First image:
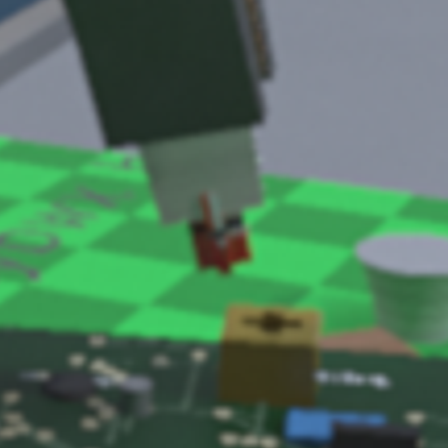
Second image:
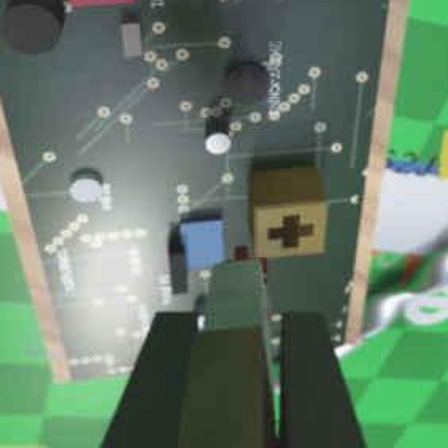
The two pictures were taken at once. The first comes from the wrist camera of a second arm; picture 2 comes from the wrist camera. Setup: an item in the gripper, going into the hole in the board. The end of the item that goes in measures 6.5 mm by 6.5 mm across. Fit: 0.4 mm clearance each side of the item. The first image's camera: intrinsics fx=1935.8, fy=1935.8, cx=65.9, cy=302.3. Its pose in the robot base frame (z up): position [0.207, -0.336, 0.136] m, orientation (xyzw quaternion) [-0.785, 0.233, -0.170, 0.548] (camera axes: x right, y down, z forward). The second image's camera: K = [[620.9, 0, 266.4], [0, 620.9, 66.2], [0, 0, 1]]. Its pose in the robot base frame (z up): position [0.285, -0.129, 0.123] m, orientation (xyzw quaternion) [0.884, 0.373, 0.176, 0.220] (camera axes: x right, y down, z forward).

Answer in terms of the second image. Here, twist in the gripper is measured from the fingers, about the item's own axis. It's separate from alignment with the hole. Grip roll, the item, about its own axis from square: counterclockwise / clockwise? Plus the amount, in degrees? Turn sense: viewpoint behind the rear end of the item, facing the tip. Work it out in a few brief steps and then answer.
Across its tip, its midline runs from [221, 266] to [267, 262]
Square in the fingers, that would run from [221, 264] to [267, 264]
So it's rolled about 7° counterclockwise
Answer: 7 degrees counterclockwise

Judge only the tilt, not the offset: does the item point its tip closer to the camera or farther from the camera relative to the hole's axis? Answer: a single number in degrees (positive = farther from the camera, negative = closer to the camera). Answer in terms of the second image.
+14

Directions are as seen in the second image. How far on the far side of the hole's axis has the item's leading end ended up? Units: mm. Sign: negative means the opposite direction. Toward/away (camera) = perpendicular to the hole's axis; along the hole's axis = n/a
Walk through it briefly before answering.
The second image: tip at [244, 264], hole at [290, 232]
The first image: tip at [225, 263], hole at [272, 322]
Let g be the gap along the axis, d the offset away from the second image's camera, and s the offset to the right in the second image
s ≈ -7.7 mm
In the second image it looks 2.7 mm out along the axis: 0.74 g + 0.67 d + 0.03 s = 2.7
In the first image it looks -5.7 mm across the axis (right is positive): 0.99 d - 0.11 s = -5.7
Solving: g = 9.9 mm, d = -6.6 mm
Answer: -6.6

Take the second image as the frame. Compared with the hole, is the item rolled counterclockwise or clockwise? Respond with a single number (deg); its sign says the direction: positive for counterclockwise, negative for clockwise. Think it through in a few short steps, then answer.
Across its tip, its midline runs from [221, 266] to [267, 262]
Matched to the hole, that would run from [221, 264] to [267, 264]
So it's rolled about 6° counterclockwise
Answer: +6

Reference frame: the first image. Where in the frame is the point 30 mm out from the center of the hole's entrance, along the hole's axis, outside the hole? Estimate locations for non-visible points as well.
[284, 79]

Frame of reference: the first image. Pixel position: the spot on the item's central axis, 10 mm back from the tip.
[207, 185]

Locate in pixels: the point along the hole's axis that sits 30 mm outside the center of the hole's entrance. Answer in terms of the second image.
[336, 421]

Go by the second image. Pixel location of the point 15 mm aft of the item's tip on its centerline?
[241, 344]

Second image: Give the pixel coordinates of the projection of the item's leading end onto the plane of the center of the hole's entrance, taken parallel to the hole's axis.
[236, 212]

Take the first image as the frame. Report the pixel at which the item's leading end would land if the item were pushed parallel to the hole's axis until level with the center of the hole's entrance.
[221, 344]
